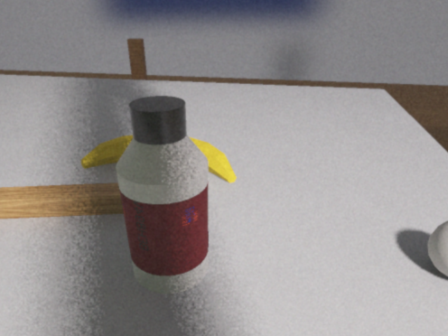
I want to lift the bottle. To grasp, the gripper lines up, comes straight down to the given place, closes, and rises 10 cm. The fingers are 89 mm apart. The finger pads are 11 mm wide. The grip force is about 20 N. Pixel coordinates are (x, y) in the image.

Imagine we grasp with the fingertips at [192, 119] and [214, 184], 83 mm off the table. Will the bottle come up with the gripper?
No
